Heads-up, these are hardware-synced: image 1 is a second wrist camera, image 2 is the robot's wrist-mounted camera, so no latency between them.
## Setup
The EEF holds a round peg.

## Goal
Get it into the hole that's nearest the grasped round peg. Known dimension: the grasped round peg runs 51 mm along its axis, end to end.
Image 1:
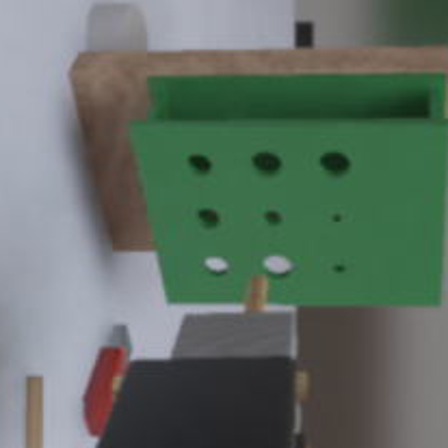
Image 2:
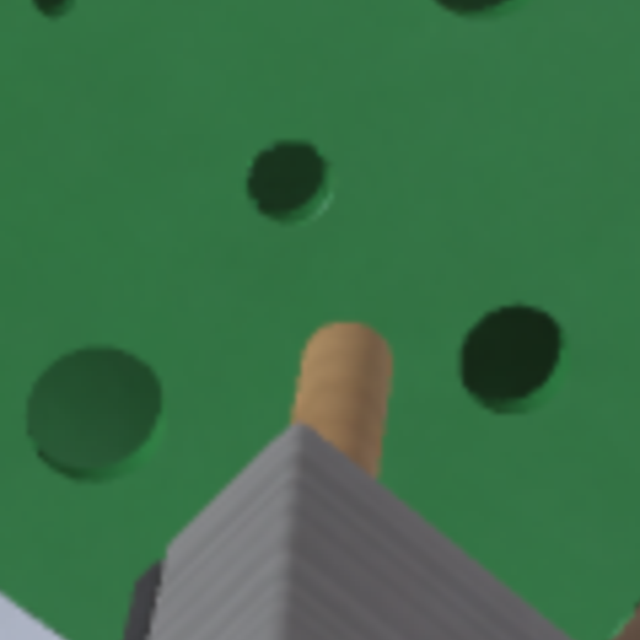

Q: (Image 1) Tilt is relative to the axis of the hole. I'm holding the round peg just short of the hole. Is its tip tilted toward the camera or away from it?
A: Away from the camera.

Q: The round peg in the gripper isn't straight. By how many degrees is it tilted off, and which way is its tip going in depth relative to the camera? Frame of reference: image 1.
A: 17°, tip away from the camera

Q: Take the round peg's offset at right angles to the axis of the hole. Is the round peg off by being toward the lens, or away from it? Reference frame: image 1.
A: Toward the lens, 2.8 mm.

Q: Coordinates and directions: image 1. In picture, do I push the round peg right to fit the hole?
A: Yes

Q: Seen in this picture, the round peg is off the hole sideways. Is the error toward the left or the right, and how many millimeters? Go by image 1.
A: Toward the left, 0.8 mm

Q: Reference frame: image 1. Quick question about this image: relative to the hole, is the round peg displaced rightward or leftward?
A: It's displaced leftward.
